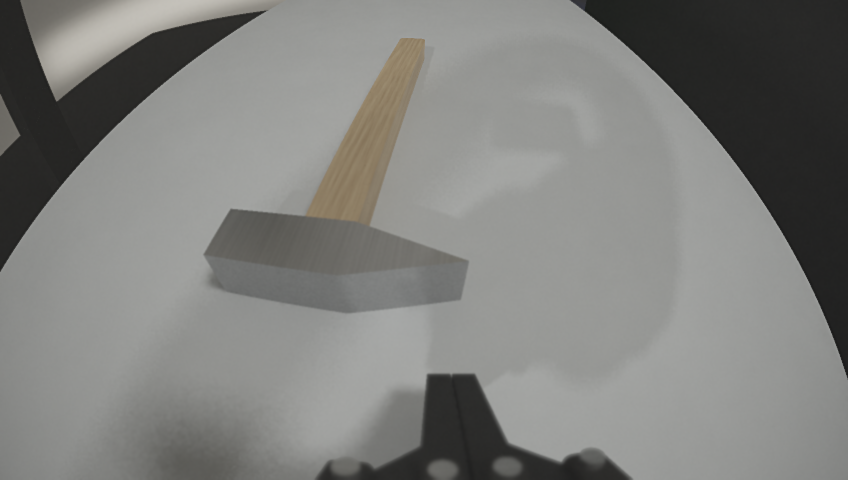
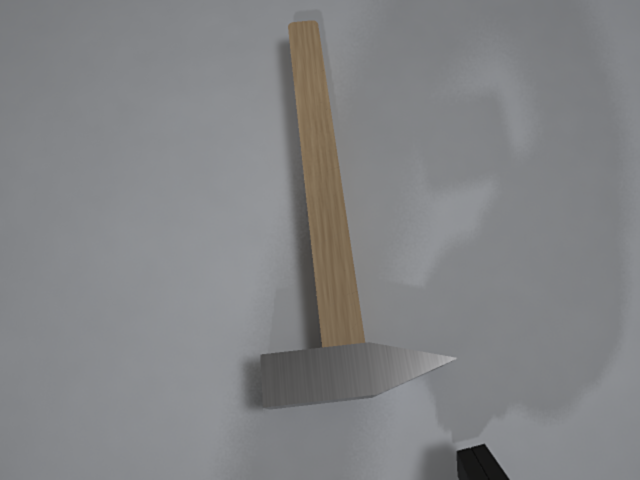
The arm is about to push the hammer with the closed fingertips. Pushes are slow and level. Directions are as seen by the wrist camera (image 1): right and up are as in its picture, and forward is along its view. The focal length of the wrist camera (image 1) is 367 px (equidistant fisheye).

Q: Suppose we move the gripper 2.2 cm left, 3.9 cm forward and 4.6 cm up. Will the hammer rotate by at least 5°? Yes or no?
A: Yes

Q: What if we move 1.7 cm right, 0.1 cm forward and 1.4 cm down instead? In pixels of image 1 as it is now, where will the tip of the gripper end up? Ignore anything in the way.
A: (508, 437)

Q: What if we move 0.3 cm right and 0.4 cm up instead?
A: (463, 387)
